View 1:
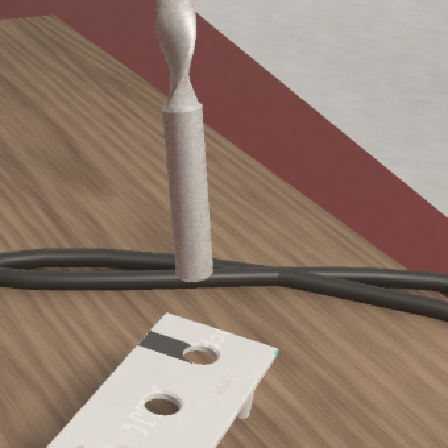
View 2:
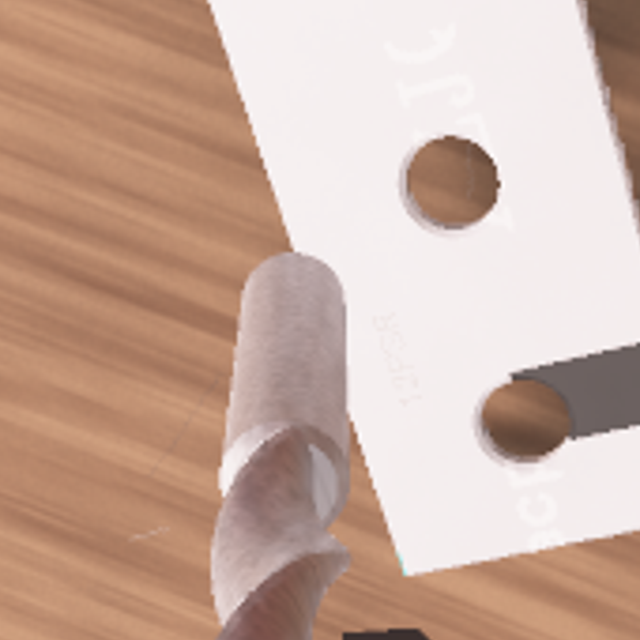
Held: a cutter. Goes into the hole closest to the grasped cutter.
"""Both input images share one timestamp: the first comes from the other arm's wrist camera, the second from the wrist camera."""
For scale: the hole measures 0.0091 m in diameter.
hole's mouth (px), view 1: (162, 402)
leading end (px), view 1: (194, 276)
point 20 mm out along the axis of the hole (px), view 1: (171, 334)
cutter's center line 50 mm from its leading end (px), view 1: (176, 38)
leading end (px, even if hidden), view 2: (293, 299)
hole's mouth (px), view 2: (451, 185)
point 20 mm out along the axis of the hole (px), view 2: (411, 251)
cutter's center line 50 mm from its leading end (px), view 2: (281, 574)
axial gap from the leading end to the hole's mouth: 39.1 mm
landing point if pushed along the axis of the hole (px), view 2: (392, 161)
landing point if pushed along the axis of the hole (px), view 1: (174, 416)

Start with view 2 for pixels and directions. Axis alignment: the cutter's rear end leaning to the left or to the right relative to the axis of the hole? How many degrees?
right, 13 deg

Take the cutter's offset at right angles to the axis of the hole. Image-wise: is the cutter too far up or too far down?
Too far up

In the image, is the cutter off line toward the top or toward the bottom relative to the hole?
Toward the top

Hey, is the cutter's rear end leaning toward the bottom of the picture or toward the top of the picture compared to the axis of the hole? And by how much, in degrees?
up, 2 deg

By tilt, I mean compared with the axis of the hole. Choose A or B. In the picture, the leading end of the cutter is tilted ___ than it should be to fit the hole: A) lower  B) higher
A

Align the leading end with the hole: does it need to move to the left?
no

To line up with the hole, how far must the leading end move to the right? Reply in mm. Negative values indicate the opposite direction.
5.7

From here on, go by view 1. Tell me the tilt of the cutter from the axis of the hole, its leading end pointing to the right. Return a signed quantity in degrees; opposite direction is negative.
12

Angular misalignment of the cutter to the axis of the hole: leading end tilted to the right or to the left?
right
